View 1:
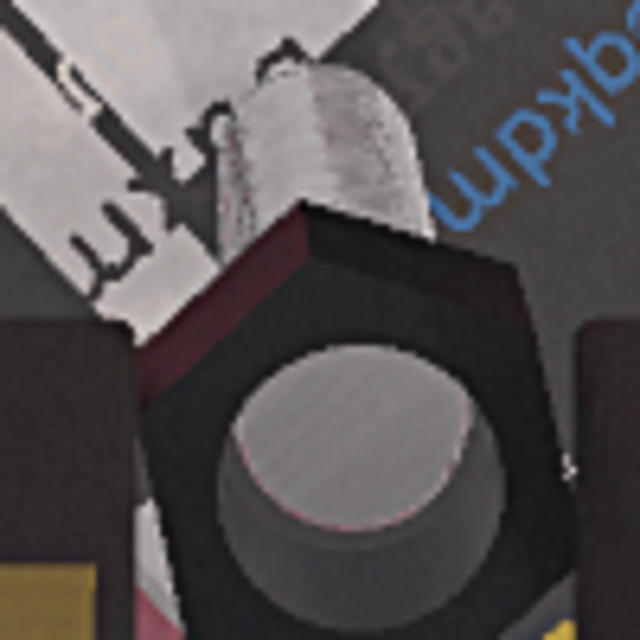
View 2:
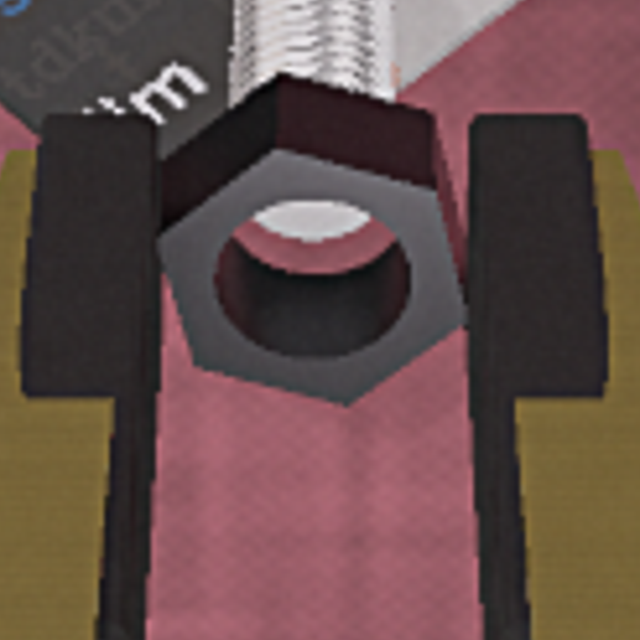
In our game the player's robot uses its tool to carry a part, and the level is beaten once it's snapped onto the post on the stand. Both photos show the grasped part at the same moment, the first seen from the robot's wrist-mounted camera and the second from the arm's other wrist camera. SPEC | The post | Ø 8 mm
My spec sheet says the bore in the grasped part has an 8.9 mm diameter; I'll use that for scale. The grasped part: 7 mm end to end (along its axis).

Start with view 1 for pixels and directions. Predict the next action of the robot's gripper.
It's lined up and straight, so push it straight on.
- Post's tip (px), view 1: (352, 416)
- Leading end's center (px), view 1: (348, 415)
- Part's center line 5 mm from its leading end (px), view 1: (357, 468)
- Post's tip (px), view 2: (311, 176)
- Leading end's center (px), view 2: (315, 196)
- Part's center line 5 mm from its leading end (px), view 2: (313, 258)
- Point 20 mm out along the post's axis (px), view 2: (308, 438)
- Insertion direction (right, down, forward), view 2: [0.01, -0.58, 0.82]
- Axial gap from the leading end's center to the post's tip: 0.11 cm
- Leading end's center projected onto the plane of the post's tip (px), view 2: (315, 183)
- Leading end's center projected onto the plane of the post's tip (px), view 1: (347, 404)
